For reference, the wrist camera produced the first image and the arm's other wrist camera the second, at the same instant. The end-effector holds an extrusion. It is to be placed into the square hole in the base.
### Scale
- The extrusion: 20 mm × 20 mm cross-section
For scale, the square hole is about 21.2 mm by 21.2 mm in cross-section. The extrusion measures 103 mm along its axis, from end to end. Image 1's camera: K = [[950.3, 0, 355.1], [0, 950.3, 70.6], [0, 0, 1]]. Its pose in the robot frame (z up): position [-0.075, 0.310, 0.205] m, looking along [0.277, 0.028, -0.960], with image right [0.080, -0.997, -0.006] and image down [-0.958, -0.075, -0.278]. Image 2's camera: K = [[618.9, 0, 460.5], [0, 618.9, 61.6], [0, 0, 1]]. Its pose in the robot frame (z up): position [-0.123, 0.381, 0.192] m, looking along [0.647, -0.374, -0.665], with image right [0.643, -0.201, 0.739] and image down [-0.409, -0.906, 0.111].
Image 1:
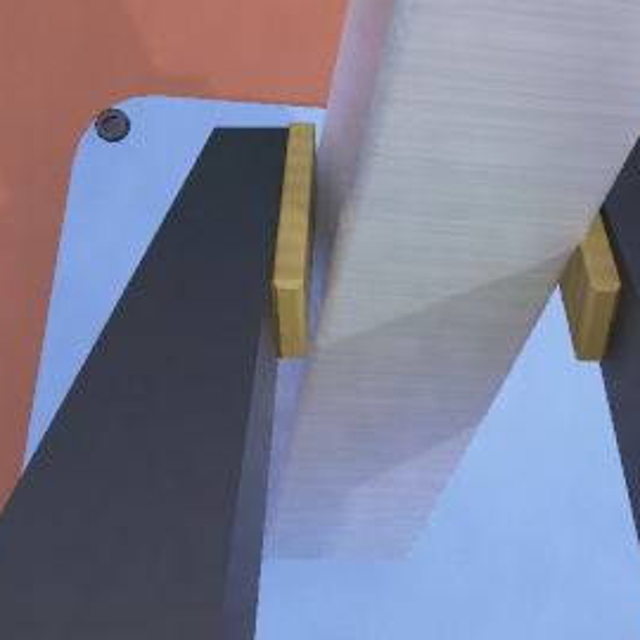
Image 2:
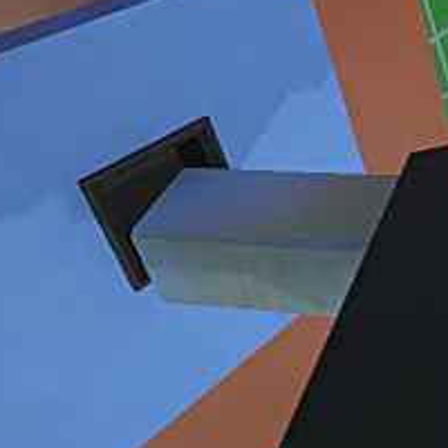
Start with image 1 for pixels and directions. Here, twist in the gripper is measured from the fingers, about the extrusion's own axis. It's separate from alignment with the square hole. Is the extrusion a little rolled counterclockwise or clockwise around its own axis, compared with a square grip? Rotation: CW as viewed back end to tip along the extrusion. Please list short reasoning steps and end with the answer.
Across its tip, its midline runs from [258, 478] to [406, 483]
Square in the fingers, that would run from [259, 475] to [406, 487]
So it's rolled about 3° counterclockwise
Answer: Counterclockwise
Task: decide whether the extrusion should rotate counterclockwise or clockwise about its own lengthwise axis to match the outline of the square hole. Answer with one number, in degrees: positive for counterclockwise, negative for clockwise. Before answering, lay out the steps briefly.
Across its tip, its midline runs from [258, 478] to [406, 483]
Matched to the square hole, that would run from [259, 473] to [406, 489]
So it's rolled about 4° counterclockwise
Answer: -4
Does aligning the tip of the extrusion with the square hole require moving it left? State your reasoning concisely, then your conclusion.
Tip at [333, 481], square hole at [317, 442]
Gap along the axis ≈ 7.3 mm
Pushed straight in, it lands at [334, 474]
Its miss has a component of 17.4 px right
Scale that way ≈ 7.02 px/mm
Offset = 17.4 / 7.02 = 2.5 mm
Answer: Yes
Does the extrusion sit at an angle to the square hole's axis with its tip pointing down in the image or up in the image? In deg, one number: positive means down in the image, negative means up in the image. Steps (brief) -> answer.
Tip at [333, 481]
50 mm back along its center line: [409, 264]
If it were straight, that would be at [316, 562]
The difference has a component of 291.1 px up in the image
At about 11.57 px/mm, that's 291.1 / 11.57 = 25.2 mm
Its back end leans asin(25.2 / 50) = 30° that way, so its tip points down in the image
Answer: 30
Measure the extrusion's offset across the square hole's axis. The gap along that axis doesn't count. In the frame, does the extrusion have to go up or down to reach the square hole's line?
It has to go up in the frame.
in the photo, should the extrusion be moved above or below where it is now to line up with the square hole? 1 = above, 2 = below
1
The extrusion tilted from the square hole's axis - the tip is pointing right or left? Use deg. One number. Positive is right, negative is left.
-10
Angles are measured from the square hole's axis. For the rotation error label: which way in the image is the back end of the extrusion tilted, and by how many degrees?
Right, 10°
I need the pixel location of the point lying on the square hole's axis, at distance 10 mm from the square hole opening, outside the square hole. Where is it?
[314, 449]
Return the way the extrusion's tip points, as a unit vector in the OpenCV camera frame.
[-0.17, 0.72, 0.67]
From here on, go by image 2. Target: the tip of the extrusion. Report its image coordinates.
[175, 233]
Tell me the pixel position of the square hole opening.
[173, 202]
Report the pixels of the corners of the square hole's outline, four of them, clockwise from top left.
[104, 188], [201, 136], [233, 214], [145, 271]
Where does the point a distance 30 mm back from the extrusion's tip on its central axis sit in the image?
[311, 241]
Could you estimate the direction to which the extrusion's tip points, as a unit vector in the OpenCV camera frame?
[-0.98, 0.00, 0.18]
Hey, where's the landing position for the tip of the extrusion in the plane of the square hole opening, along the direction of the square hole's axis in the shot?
[161, 223]
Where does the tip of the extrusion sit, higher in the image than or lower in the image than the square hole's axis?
Lower
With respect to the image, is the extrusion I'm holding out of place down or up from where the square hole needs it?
down
